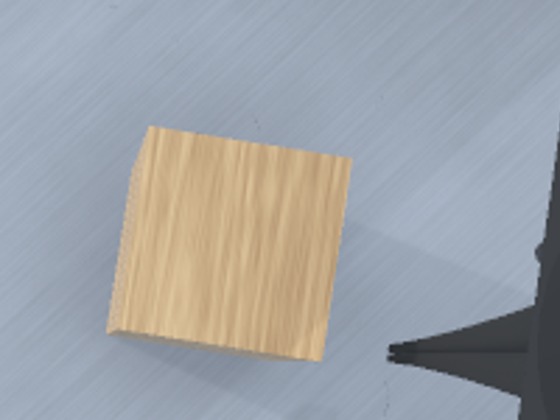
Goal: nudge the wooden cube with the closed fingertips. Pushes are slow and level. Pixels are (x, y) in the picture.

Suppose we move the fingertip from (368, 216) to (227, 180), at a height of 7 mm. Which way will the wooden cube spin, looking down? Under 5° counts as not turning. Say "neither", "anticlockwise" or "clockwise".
anticlockwise
